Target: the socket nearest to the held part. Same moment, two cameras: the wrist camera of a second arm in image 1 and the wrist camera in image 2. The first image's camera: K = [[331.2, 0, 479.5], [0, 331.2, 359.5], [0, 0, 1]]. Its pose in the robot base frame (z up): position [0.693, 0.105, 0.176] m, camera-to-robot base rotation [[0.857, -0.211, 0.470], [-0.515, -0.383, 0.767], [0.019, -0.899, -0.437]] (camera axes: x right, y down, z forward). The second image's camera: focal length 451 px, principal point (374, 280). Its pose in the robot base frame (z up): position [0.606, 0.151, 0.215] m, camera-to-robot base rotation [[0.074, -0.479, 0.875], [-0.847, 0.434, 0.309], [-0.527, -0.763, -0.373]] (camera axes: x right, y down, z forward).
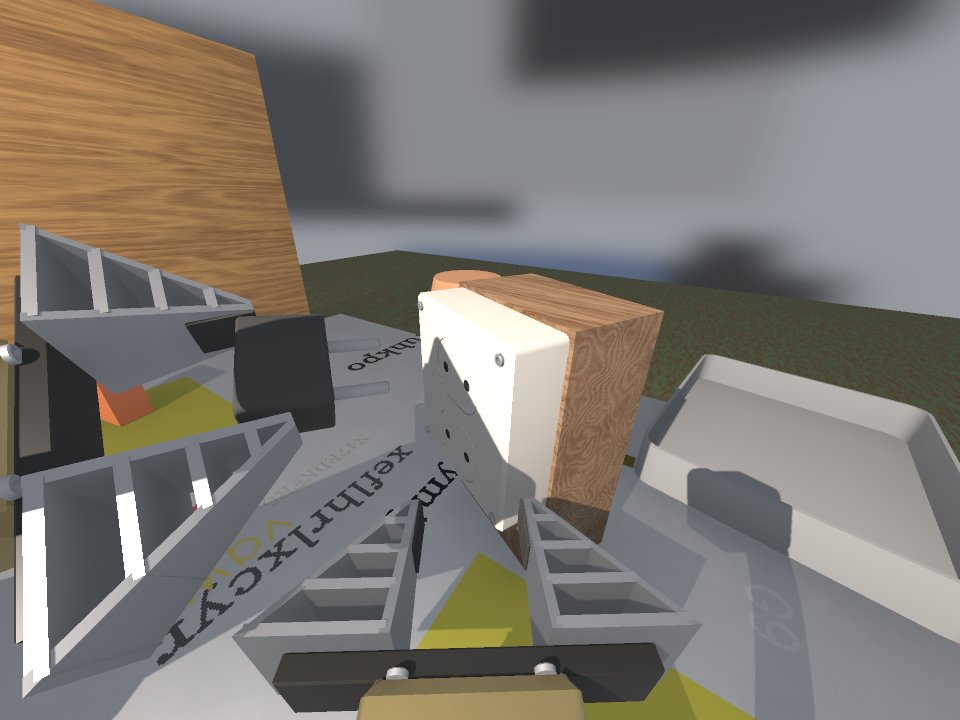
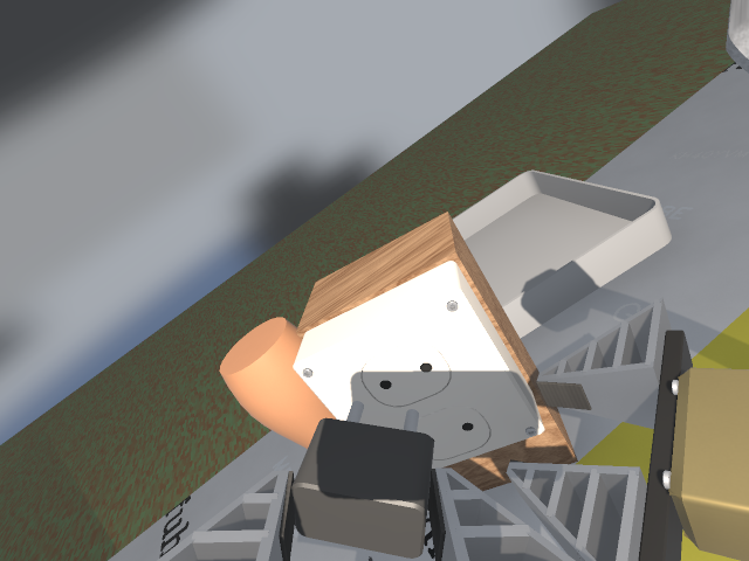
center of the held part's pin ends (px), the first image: (383, 364)
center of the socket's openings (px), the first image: (455, 375)
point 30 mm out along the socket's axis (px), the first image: (385, 394)
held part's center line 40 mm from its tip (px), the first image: (253, 377)
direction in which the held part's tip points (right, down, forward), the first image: [0.89, -0.10, 0.44]
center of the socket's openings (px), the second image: (405, 376)
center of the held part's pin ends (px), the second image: (385, 408)
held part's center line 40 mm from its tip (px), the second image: (359, 513)
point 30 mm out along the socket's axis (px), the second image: (404, 433)
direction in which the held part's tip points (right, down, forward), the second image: [0.19, -0.45, 0.87]
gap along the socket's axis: 28.9 mm
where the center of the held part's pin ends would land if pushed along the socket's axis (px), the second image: (389, 356)
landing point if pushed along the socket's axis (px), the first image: (454, 348)
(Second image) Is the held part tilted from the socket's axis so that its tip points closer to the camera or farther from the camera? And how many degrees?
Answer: farther, 1.4 degrees
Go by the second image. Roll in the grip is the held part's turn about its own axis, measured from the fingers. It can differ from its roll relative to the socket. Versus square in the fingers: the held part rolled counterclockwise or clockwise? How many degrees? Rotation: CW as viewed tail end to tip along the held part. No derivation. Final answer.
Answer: clockwise, 0.3 degrees
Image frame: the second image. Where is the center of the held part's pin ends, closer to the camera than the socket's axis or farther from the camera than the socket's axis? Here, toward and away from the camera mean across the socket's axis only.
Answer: closer
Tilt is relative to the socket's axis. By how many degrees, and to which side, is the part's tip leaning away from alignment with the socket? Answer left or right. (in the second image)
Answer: 7.0 degrees, right
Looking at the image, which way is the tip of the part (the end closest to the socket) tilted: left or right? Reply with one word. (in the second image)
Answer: right
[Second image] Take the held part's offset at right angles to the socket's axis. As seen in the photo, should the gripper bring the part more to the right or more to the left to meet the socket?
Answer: It should bring it more to the right.
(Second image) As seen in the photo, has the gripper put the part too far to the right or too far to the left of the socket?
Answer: It has put it too far to the left.
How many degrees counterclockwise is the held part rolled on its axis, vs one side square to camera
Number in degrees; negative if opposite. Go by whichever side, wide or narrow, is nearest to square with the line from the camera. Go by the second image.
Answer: 9.1
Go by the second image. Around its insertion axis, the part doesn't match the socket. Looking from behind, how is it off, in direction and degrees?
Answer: Clockwise by 32.6°
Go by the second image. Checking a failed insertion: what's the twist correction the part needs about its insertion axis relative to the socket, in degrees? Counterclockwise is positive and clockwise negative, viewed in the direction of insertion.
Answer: 32.6°
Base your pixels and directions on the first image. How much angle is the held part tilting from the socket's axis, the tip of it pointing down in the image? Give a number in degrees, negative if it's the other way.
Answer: 6.8
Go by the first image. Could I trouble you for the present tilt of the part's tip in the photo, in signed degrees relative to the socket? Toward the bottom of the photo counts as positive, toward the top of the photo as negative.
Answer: +6.8°
